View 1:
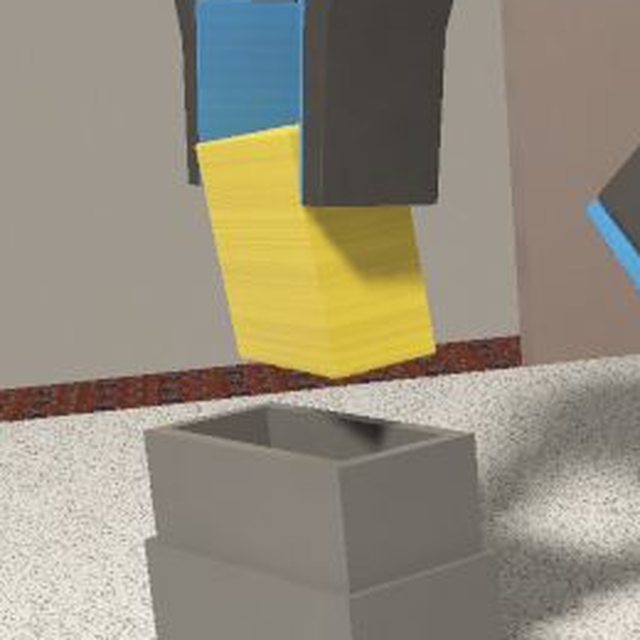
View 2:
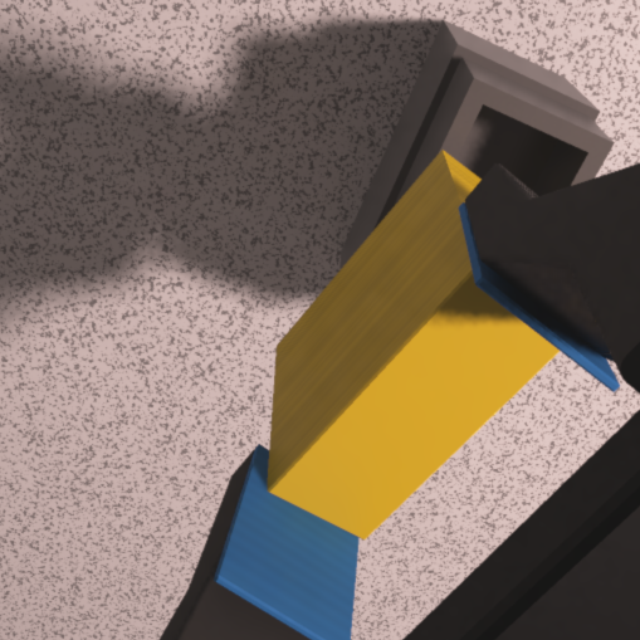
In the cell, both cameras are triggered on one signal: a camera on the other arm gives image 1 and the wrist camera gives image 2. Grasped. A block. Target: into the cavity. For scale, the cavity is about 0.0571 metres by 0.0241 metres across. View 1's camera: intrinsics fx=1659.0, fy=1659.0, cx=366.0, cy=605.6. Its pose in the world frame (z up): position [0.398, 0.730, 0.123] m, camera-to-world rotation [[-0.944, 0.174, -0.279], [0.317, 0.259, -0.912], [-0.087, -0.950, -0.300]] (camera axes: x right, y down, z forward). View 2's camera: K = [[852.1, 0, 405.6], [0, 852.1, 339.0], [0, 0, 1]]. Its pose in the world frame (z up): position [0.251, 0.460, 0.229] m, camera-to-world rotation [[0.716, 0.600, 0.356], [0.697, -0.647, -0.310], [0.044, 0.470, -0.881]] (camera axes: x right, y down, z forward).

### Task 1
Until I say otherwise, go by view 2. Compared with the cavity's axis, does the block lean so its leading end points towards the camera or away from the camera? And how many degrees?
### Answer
Towards, 5 deg
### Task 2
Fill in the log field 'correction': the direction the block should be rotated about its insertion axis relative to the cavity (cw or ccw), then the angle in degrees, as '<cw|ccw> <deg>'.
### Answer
ccw 15
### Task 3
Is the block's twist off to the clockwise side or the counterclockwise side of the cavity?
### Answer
clockwise
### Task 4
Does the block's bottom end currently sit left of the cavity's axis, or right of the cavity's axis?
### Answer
Left
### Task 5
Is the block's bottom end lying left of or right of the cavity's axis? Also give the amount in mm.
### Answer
Left, 17.1 mm
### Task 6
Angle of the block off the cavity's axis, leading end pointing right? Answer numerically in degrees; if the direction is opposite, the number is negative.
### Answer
-2
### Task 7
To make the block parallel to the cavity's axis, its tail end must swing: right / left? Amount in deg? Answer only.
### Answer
Left, 2 deg
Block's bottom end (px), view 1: [332, 356]
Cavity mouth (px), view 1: [300, 431]
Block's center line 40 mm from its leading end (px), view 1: [292, 152]
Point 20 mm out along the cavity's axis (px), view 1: [290, 327]
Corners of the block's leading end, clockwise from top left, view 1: [240, 359], [328, 337], [436, 353], [337, 380]
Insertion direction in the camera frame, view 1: [0.09, 0.95, 0.30]
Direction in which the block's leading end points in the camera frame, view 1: [0.18, 0.94, 0.30]
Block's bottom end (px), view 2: [394, 279]
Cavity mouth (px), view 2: [473, 251]
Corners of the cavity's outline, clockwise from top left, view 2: [482, 104], [588, 152], [465, 376], [368, 340]
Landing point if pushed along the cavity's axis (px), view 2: [393, 257]
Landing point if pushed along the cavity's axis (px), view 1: [337, 412]
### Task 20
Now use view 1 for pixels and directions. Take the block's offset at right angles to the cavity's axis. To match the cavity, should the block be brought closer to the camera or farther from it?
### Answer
Closer
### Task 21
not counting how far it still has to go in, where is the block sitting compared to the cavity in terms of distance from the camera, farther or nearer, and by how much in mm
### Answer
farther, 15.5 mm
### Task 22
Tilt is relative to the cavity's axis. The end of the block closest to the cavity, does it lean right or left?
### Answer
It leans right.
